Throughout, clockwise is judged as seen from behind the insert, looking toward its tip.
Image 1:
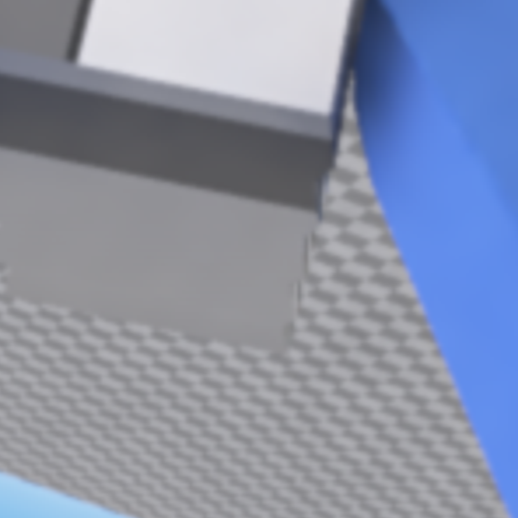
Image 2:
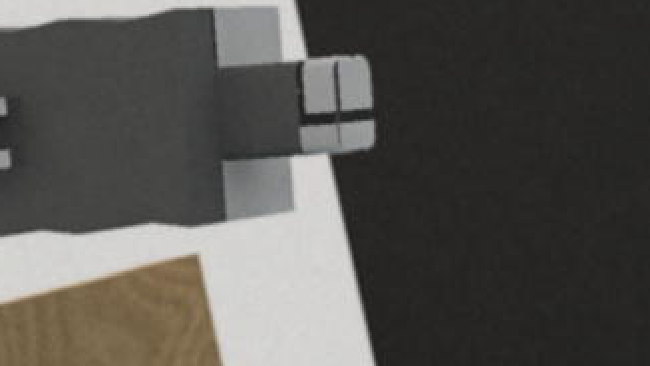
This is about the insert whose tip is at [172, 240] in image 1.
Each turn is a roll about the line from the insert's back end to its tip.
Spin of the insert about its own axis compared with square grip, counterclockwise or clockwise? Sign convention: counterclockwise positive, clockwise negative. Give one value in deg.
-11
